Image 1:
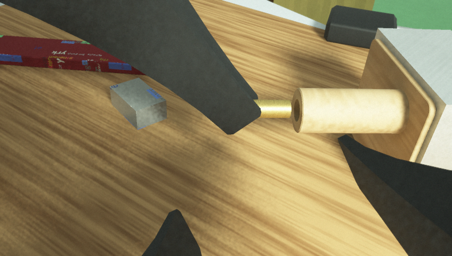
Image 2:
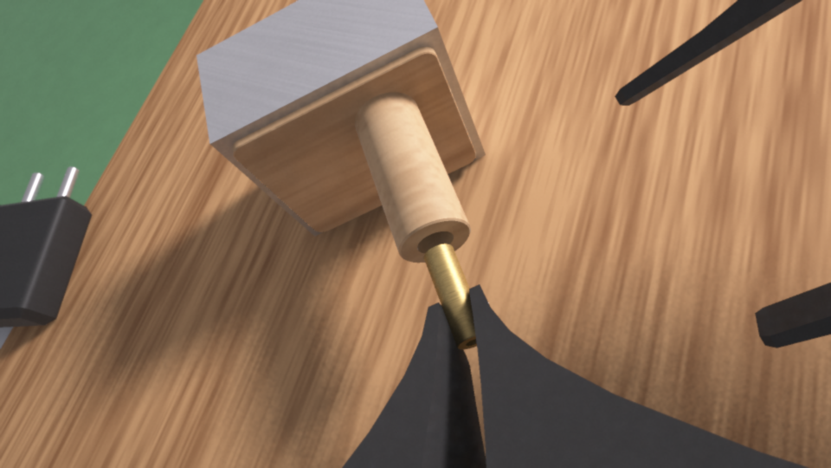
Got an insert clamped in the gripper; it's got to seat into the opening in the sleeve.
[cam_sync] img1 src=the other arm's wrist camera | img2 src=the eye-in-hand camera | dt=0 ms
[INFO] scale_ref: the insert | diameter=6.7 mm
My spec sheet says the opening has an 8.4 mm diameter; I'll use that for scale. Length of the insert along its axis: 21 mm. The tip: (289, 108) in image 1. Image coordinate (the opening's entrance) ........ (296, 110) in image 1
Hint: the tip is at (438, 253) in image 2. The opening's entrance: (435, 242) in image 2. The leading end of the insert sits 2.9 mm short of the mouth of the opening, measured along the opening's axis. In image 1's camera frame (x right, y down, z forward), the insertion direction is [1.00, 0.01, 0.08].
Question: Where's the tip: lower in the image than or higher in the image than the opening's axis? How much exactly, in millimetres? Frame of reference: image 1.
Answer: 0.5 mm higher

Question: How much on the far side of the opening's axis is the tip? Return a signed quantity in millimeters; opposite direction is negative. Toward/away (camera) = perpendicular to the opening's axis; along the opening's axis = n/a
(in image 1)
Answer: -0.2

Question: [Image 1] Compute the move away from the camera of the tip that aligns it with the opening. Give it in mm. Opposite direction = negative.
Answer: 0.2
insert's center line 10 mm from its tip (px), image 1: (262, 108)
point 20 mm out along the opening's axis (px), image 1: (242, 109)
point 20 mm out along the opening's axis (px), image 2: (467, 324)
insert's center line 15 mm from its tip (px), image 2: (462, 315)
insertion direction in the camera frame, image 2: [-0.30, -0.81, 0.51]
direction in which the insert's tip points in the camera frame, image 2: [-0.30, -0.81, 0.50]
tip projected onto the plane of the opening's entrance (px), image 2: (434, 242)
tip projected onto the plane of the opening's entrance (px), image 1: (296, 108)
